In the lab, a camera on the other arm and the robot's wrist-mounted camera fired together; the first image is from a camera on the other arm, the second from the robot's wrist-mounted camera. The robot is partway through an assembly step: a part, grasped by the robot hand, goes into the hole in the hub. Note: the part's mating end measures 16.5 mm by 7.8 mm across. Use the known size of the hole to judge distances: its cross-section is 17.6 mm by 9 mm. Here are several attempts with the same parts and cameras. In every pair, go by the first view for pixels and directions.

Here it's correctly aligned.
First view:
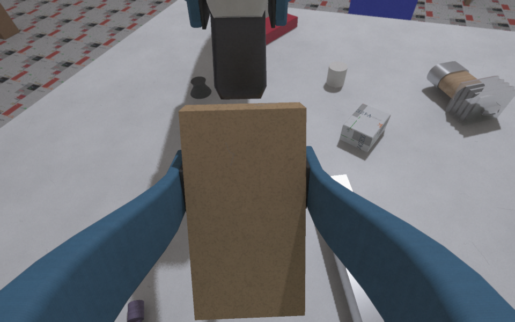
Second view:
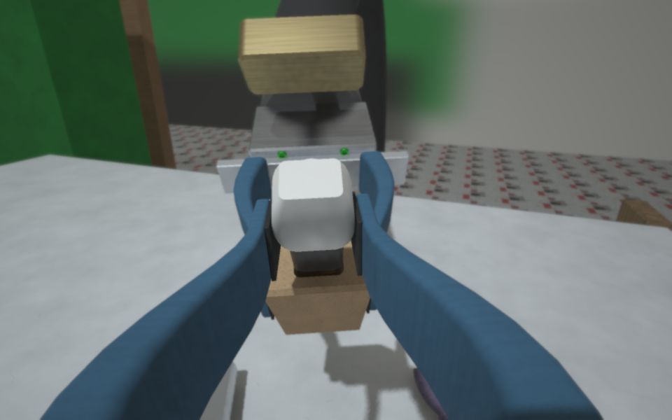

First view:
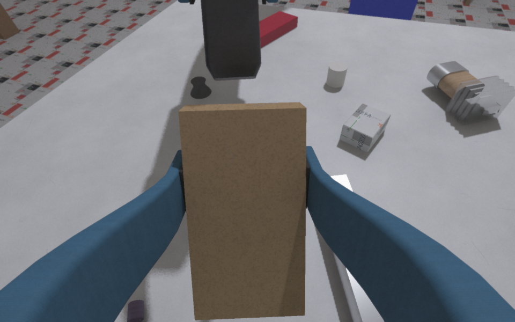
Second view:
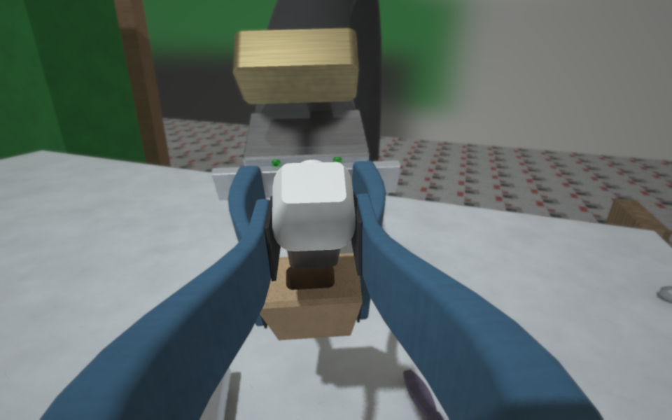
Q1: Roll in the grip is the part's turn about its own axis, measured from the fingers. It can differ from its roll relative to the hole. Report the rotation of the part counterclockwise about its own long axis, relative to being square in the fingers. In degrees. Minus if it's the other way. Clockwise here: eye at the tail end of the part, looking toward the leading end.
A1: 0

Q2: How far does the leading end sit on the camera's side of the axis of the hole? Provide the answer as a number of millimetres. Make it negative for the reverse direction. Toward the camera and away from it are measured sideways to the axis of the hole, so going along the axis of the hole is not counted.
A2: +4

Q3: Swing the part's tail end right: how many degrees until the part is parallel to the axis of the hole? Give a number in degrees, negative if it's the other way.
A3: +2

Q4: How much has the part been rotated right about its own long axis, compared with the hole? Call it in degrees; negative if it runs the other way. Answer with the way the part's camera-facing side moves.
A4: 0
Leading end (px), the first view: (234, 78)
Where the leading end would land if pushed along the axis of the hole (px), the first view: (235, 103)
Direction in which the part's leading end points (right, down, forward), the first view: [0.05, 0.98, 0.17]
